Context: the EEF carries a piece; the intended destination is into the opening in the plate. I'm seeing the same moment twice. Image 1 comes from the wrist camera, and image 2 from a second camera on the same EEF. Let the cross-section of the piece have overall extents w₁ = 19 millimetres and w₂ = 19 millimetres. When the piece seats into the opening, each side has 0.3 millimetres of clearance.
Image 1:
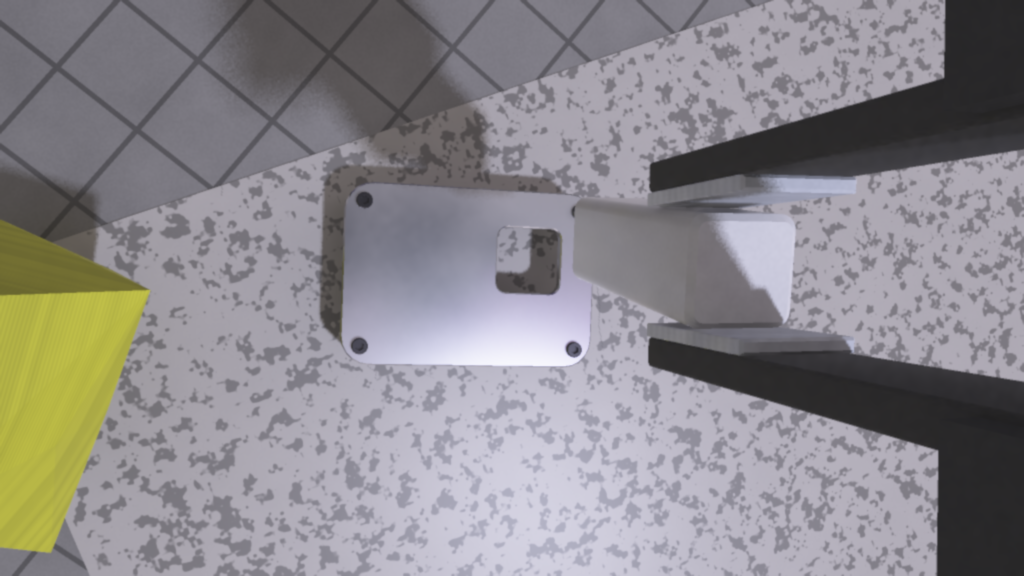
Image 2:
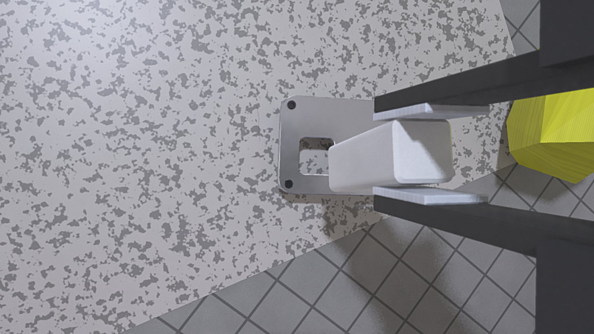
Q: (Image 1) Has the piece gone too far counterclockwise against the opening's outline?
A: Yes
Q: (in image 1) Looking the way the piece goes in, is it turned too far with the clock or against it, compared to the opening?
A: Against it
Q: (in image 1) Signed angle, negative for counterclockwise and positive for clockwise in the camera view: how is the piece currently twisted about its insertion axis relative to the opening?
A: -2°
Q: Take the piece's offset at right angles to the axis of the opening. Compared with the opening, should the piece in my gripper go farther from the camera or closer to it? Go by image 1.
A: It should go closer to the camera.
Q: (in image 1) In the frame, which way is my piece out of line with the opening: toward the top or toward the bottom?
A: top
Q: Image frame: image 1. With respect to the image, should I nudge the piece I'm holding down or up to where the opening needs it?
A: down
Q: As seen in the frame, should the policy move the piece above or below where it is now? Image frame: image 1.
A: Below
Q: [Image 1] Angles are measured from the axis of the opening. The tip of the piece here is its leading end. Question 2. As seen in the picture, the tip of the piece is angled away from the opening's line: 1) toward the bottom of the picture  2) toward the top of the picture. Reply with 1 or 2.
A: 2
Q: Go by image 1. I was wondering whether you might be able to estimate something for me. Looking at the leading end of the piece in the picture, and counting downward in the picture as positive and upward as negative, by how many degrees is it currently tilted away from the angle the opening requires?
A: -7°
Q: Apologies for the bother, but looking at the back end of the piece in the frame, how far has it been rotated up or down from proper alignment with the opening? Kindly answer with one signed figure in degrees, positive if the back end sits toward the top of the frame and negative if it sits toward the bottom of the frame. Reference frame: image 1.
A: -7°
